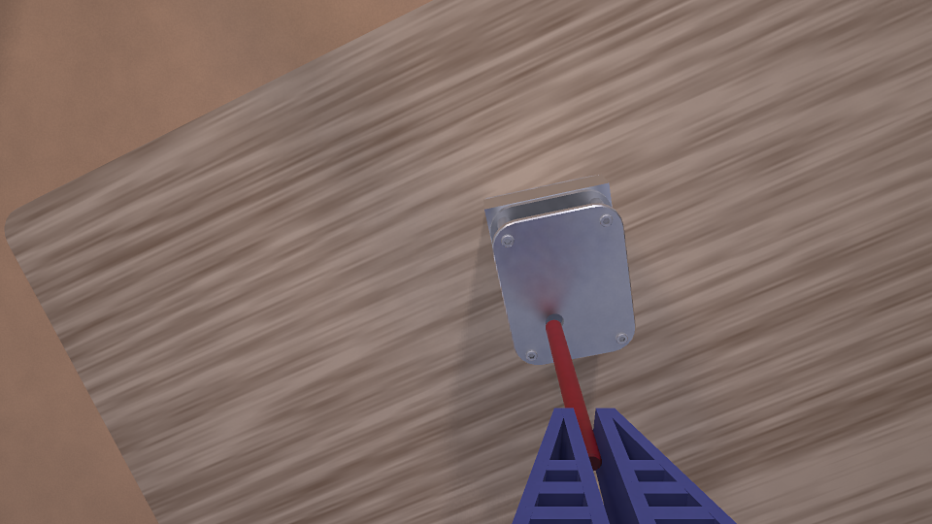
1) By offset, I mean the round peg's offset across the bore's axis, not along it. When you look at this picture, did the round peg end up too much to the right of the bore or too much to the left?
left
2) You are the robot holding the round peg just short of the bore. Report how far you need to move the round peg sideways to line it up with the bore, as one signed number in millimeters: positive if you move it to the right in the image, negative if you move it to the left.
+0.8 mm
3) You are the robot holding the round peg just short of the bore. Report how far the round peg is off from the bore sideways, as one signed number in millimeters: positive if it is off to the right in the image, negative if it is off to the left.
-0.8 mm
